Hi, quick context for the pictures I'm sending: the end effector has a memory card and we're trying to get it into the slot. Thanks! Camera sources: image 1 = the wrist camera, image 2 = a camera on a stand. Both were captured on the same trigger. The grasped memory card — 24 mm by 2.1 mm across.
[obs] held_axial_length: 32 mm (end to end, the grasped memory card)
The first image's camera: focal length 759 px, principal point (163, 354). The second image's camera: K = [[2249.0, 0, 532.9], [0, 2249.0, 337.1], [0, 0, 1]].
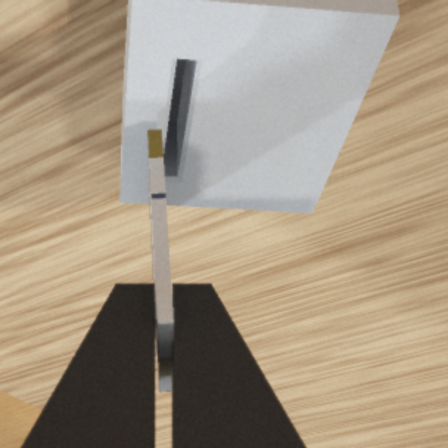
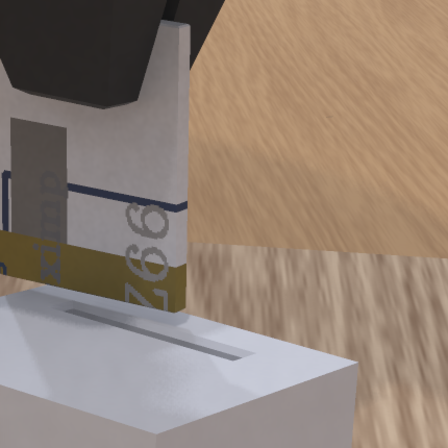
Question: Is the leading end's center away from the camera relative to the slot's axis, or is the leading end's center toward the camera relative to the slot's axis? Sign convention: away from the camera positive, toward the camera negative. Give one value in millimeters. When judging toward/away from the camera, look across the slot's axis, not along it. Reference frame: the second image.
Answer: 8.7
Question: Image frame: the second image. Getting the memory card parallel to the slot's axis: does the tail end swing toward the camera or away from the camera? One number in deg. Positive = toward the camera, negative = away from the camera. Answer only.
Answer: -2
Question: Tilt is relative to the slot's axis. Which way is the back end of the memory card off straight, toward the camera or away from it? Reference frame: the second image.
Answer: Toward the camera, by 2°.
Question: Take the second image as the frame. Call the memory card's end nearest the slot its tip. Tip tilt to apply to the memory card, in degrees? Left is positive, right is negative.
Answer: +2°
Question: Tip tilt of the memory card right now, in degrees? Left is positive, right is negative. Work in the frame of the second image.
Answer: -2°
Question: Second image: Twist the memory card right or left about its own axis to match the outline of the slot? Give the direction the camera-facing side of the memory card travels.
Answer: Left
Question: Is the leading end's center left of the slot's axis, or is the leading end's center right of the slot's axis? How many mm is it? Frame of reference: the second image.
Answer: Left, 6.7 mm
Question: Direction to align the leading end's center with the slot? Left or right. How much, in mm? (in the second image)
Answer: Right, 6.7 mm
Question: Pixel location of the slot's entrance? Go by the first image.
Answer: (177, 127)
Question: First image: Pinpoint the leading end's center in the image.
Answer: (155, 179)
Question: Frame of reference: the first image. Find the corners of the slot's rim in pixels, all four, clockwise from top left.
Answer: (176, 62), (197, 63), (177, 180), (160, 179)
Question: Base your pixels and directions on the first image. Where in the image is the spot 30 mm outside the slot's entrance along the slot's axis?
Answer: (179, 302)
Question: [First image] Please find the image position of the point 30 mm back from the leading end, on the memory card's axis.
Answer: (164, 348)
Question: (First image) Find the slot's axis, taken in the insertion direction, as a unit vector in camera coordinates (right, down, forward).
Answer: [0.00, -0.90, 0.43]
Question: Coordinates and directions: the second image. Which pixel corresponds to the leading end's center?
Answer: (91, 291)
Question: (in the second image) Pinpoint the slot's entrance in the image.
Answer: (150, 329)
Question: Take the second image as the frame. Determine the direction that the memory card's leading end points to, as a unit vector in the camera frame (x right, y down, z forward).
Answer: [-0.06, 0.95, 0.32]
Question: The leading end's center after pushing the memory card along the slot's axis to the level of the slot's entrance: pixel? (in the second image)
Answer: (90, 304)
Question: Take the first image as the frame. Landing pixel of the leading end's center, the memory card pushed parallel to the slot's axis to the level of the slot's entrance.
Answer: (155, 172)
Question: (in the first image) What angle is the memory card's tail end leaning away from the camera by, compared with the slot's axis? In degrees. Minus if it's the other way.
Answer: 1
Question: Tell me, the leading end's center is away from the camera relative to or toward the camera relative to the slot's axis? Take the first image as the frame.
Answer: Away
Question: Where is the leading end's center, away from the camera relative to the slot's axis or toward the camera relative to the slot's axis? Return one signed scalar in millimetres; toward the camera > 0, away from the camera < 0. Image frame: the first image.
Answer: -10.4
